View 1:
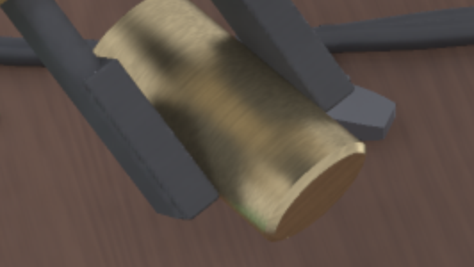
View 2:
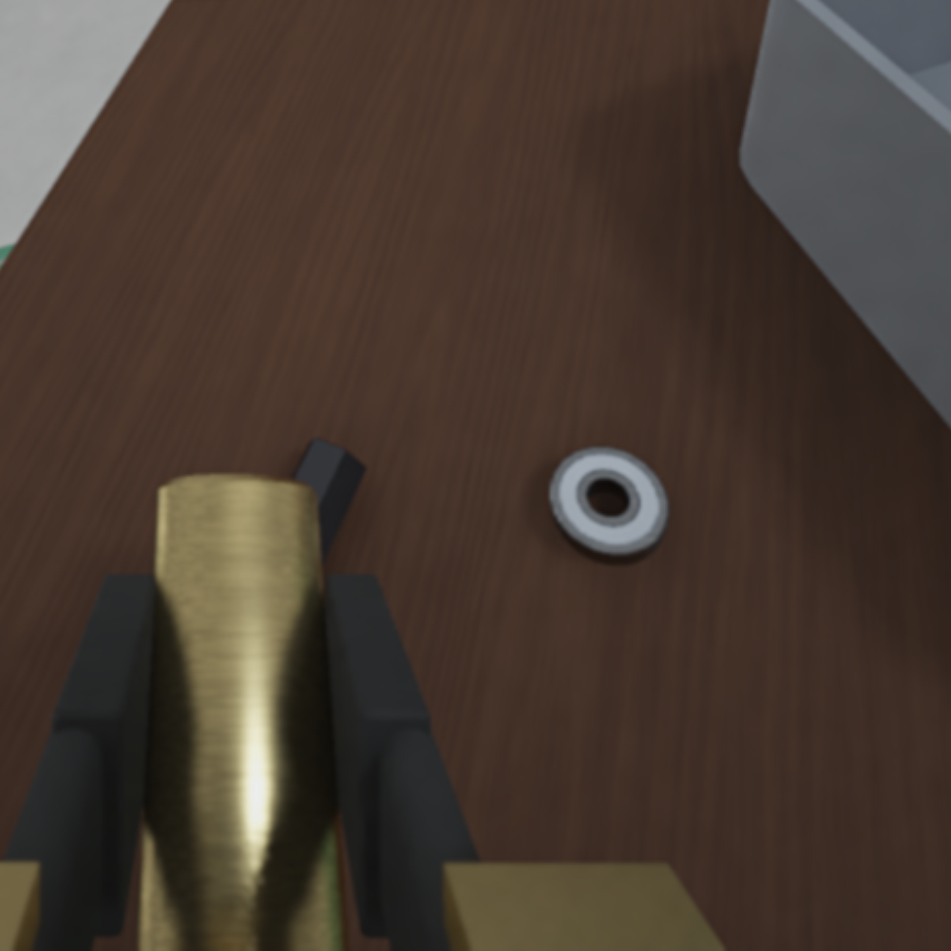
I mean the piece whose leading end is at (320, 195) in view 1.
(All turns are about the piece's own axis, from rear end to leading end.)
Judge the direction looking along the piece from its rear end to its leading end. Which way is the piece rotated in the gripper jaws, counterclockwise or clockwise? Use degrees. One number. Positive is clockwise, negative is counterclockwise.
6
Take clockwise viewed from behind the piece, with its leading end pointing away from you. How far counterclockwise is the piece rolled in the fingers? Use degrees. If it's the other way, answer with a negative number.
-6
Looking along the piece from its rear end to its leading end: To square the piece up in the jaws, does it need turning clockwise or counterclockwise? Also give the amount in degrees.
Counterclockwise, 6°
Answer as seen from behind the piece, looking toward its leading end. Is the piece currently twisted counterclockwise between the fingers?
No
